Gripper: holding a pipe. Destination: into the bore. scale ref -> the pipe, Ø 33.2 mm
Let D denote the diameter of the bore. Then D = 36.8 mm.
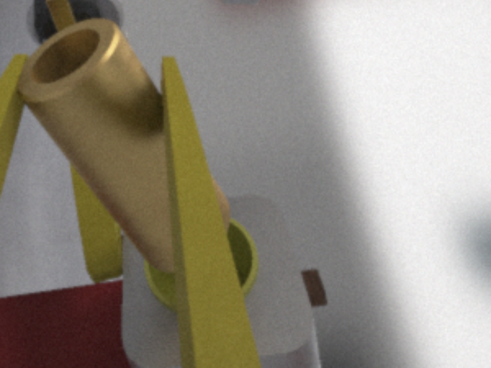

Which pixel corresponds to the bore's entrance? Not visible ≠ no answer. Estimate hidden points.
(199, 257)
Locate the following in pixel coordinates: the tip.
(183, 223)
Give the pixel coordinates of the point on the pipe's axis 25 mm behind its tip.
(148, 174)
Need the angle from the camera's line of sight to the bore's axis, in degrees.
38.4
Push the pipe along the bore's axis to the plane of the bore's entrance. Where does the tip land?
(195, 269)
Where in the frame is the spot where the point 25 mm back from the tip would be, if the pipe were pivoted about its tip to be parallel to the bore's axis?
(168, 167)
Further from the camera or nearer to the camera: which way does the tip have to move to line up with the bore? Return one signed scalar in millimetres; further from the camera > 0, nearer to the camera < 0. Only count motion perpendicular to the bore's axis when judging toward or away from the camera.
4.1
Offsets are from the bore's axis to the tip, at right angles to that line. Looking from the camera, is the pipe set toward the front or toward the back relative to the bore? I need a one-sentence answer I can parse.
It is set toward the front.
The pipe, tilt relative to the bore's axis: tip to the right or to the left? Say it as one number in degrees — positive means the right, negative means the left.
15.0
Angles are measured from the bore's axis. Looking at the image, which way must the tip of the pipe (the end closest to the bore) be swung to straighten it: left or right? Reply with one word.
left
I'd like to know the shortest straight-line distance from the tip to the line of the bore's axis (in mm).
4.8
